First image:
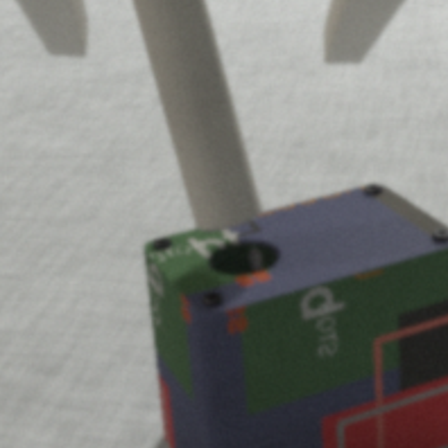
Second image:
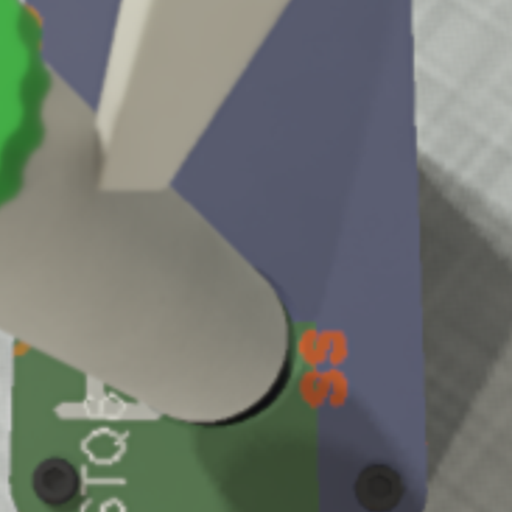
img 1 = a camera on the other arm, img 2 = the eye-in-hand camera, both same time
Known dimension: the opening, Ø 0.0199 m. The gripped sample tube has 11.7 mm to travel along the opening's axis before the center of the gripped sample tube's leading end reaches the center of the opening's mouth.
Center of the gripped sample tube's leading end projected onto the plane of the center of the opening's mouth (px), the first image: (232, 257)
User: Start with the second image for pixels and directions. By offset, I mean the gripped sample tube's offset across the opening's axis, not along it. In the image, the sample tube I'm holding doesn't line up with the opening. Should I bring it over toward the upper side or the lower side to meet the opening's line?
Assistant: upper
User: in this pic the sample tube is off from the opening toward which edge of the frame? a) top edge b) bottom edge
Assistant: b
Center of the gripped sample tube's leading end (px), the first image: (229, 219)
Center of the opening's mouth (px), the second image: (212, 343)
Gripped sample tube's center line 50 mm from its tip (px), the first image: (182, 47)
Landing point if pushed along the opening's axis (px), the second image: (202, 363)
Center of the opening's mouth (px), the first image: (242, 256)
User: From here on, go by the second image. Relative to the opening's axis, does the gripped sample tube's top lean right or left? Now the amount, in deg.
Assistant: Left, 13 degrees
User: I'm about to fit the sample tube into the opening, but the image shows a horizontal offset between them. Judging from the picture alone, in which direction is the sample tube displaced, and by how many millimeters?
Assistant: Left, 1 mm.
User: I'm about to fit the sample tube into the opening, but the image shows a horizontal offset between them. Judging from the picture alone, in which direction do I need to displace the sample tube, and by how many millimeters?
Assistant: Right, 1 mm.
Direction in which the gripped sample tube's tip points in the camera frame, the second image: [0.35, 0.19, 0.92]
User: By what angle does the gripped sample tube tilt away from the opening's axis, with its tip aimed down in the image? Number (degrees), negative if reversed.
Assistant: -6
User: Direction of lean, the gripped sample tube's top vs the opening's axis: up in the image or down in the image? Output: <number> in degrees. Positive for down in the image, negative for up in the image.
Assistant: +6
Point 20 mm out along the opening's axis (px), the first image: (237, 191)
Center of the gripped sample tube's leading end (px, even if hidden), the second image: (203, 338)
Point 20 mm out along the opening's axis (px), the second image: (215, 297)
